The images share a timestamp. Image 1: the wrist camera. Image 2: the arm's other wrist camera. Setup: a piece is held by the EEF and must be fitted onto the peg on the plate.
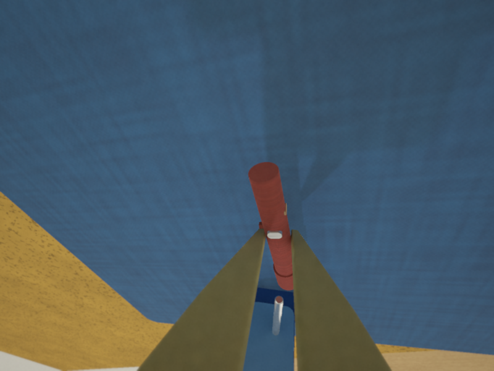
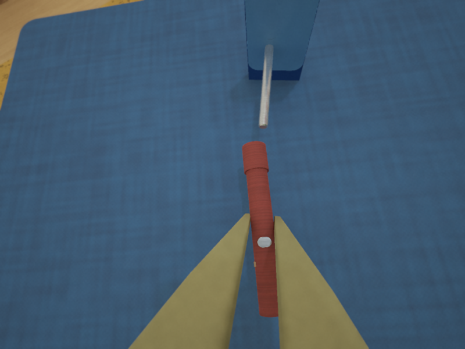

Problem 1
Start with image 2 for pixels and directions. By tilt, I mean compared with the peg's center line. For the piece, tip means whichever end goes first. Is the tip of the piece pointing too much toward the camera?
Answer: No

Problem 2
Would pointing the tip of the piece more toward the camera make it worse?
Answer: No

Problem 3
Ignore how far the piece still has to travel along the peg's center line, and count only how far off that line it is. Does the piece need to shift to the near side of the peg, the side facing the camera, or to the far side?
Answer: near

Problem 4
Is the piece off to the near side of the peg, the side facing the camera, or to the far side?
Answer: far
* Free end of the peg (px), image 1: [279, 299]
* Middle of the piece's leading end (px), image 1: [288, 279]
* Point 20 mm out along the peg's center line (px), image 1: [280, 283]
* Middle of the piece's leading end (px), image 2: [253, 146]
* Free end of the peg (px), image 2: [263, 127]
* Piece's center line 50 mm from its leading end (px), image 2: [263, 233]
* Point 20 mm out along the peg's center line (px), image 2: [260, 161]
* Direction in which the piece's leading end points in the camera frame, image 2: [-0.07, -0.94, 0.33]
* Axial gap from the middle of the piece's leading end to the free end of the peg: 7.7 mm
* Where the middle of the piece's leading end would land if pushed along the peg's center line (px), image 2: [254, 134]
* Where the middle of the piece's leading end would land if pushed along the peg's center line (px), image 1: [287, 285]

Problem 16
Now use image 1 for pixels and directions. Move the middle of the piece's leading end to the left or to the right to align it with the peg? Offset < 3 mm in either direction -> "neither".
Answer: Left

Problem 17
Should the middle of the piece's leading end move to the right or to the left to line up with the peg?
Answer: Left
